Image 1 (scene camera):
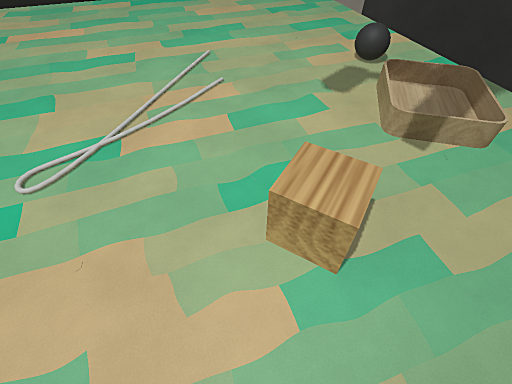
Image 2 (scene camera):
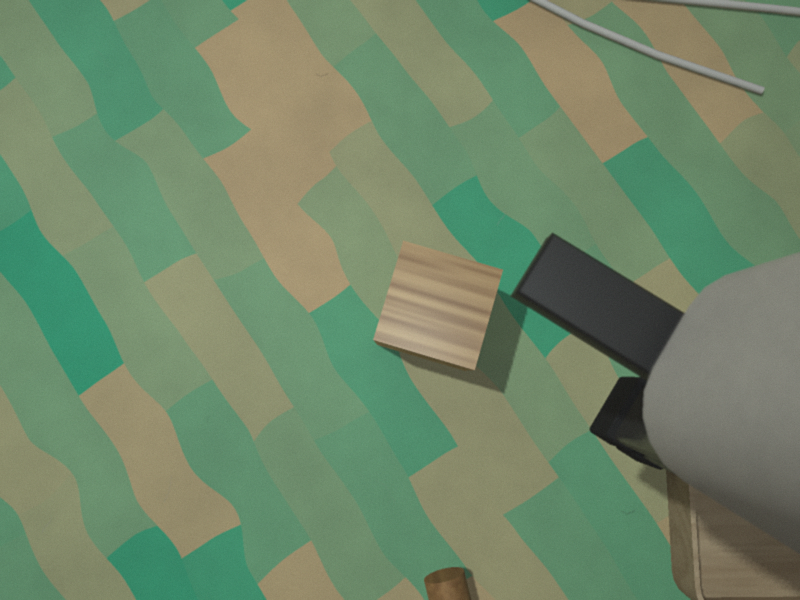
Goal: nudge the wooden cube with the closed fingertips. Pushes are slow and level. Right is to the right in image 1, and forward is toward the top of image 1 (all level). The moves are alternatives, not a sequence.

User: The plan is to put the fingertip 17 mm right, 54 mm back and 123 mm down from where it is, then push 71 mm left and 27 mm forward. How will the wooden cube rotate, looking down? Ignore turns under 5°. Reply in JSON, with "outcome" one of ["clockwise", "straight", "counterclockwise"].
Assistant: {"outcome": "counterclockwise"}

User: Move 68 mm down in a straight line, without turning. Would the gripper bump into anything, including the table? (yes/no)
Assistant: no

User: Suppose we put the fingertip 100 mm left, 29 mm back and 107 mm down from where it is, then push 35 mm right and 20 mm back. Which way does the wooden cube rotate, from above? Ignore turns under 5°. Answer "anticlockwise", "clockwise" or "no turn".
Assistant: anticlockwise

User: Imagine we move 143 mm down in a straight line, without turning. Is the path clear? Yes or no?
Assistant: No

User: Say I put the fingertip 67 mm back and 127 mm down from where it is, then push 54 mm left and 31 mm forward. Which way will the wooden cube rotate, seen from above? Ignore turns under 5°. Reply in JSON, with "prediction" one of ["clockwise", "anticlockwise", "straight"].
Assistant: {"prediction": "anticlockwise"}

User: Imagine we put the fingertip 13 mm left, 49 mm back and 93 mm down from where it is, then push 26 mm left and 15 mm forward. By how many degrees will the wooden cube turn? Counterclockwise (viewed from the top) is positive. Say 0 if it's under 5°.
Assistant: 24

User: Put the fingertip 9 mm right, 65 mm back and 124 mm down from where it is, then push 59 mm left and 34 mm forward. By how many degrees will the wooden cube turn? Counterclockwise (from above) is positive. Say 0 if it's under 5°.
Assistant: 33

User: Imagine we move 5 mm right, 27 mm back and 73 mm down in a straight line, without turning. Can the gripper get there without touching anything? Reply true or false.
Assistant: true
